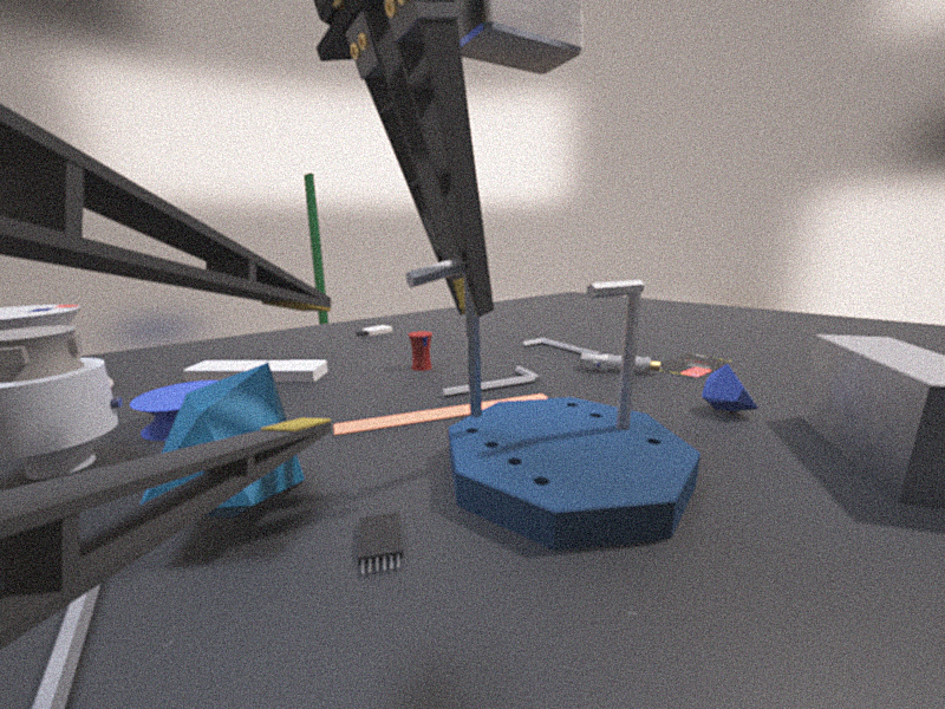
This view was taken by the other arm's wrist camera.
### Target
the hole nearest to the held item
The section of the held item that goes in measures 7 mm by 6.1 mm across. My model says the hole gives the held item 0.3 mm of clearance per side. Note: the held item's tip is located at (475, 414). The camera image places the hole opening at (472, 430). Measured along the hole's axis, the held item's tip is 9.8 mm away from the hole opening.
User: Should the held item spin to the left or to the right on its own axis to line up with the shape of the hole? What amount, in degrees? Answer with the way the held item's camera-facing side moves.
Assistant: Hard to tell from this view: probably between 17.0° left and 25.0° right. I'd look again from closer, or from another side.
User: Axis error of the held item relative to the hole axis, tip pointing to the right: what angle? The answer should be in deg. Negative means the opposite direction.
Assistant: 1.2
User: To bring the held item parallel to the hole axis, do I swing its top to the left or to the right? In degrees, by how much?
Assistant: Right, 1.2°
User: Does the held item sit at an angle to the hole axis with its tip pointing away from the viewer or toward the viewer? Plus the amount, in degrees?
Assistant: Away, 17.7°
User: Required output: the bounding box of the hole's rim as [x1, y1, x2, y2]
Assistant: [466, 427, 478, 433]
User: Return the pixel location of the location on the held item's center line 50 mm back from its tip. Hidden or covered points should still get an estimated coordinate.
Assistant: (472, 331)
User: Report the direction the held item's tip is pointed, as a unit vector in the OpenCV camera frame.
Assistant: [0.03, 0.85, 0.53]
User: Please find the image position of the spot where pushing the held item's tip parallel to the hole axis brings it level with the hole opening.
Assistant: (476, 431)
